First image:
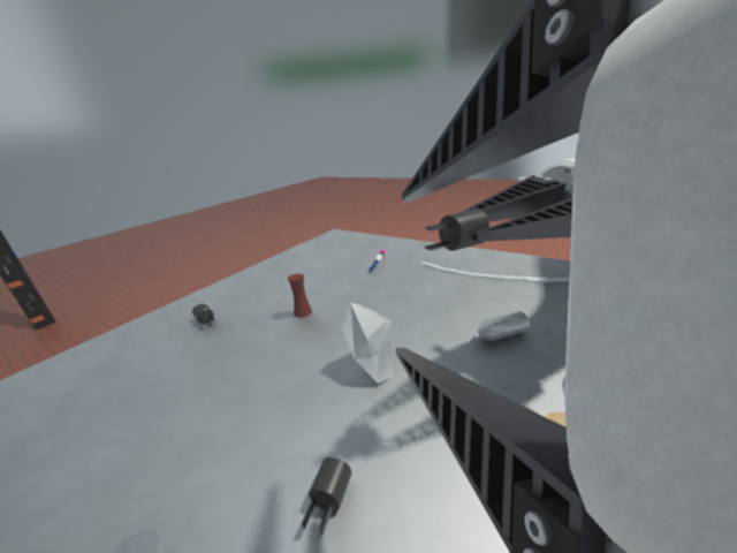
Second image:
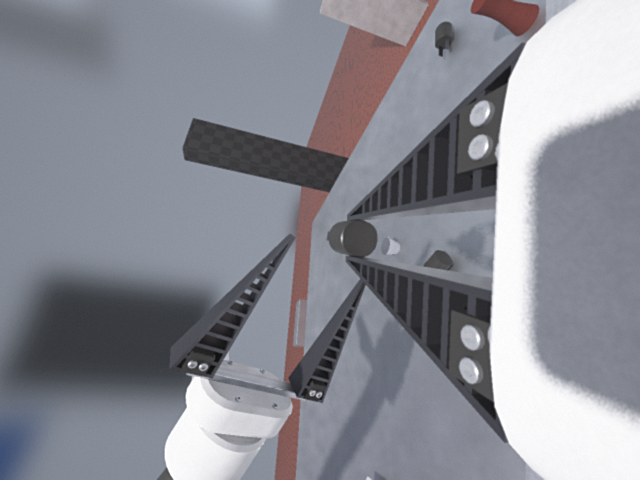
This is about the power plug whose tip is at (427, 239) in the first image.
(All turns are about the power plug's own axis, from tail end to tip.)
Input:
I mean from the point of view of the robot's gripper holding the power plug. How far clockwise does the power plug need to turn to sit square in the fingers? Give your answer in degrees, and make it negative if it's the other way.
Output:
-8
